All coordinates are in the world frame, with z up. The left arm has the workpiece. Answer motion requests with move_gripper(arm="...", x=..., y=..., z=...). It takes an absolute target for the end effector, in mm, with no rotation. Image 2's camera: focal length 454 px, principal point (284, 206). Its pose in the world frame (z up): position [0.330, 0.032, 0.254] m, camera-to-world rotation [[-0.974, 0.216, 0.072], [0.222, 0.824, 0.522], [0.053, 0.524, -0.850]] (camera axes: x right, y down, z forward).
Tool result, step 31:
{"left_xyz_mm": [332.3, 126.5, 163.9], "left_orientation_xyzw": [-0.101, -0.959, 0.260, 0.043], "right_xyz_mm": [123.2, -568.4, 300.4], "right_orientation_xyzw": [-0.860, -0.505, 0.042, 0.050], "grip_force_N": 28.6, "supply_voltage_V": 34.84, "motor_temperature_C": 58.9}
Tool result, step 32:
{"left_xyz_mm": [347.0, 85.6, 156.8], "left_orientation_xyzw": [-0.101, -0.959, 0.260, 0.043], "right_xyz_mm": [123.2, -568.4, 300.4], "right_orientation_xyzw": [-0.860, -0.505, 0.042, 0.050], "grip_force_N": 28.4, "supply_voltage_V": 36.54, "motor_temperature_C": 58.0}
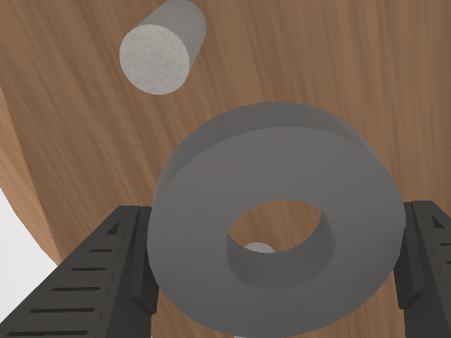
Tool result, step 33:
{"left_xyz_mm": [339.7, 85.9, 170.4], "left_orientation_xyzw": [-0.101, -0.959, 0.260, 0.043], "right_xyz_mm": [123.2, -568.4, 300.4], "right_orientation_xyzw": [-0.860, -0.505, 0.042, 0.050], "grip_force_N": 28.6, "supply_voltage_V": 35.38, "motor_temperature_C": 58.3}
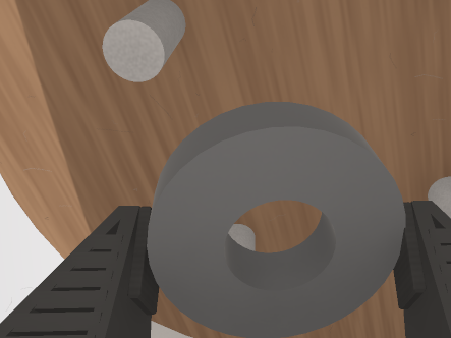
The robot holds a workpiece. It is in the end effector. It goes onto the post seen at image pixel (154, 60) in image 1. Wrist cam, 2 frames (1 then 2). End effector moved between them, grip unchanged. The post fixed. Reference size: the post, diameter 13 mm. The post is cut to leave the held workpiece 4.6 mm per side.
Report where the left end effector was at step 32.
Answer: [347.0, 85.6, 156.8]

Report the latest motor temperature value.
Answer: 58.3 C

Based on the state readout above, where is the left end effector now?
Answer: [339.7, 85.9, 170.4]

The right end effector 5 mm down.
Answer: move_gripper(arm="right", x=123.2, y=-568.4, z=295.4)
